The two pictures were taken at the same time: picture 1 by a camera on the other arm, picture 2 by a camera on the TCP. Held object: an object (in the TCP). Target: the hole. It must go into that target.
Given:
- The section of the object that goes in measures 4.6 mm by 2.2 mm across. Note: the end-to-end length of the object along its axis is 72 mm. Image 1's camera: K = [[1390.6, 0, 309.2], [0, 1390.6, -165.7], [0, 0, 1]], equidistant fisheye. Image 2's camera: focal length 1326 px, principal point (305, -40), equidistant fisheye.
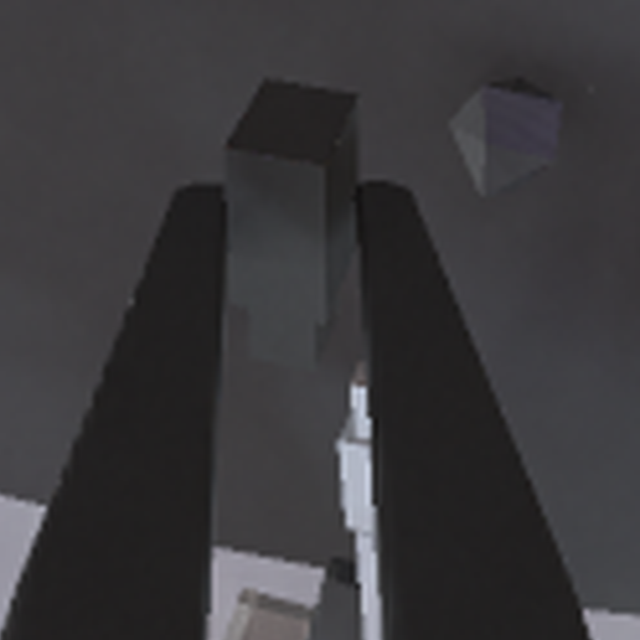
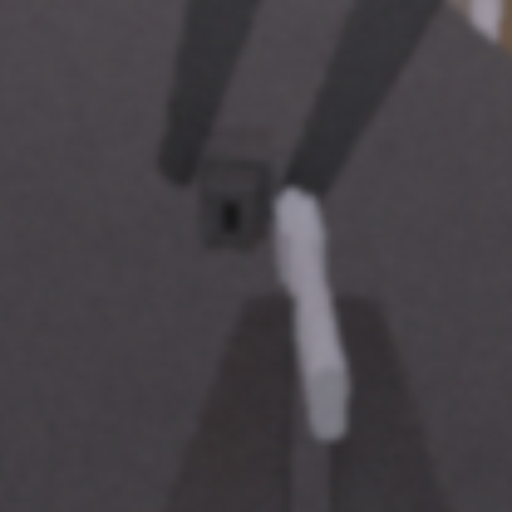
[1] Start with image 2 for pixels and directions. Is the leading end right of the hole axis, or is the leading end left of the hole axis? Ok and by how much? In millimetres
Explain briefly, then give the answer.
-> Leading end at (291, 204), hole at (229, 218)
Gap along the axis ≈ 0.5 mm
Pushed straight in, it lands at (291, 203)
Its miss has a component of 58.9 px right
Scale that way ≈ 6.72 px/mm
Offset = 58.9 / 6.72 = 8.8 mm
Answer: Right, 8.8 mm
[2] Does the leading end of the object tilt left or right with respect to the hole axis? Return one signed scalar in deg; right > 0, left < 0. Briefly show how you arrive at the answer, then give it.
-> Leading end at (291, 204)
50 mm back along its center line: (314, 324)
If it were straight, that would be at (281, 325)
The difference has a component of 32.2 px right
At about 8.94 px/mm, that's 32.2 / 8.94 = 3.6 mm
Its rear end leans asin(3.6 / 50) = 4° that way, so its leading end points left
Answer: -4
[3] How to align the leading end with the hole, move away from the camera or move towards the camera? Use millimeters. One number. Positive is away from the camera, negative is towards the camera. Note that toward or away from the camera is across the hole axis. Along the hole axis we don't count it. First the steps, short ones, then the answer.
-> Image 2: leading end at (291, 204), hole at (229, 218)
Image 1: leading end at (364, 373), hole at (296, 337)
Let g be the gap along the axis, d the offset away from image 2's camera, and s the offset to the right in image 2
s ≈ 8.8 mm
In image 2 it looks -4.2 mm out along the axis: 0.29 g + 0.95 d - 0.07 s = -4.2
In image 1 it looks 4.4 mm out along the axis: 0.7 g - 0.7 d + 0.15 s = 4.4
Solving: g = 0.5 mm, d = -3.9 mm
Answer: 3.9
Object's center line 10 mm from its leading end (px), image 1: (368, 430)
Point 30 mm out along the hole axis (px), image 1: (298, 491)
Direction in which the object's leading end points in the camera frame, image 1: [-0.07, -0.92, -0.40]
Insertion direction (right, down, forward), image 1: [0.00, -0.91, -0.42]
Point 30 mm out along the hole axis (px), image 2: (213, 284)
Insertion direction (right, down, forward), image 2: [0.01, -0.09, 1.00]
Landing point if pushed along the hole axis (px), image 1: (364, 370)
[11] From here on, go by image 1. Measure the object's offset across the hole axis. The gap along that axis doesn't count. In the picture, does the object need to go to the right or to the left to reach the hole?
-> It needs to go to the left.
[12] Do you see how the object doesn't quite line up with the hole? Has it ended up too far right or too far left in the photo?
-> It's ended up too far right.
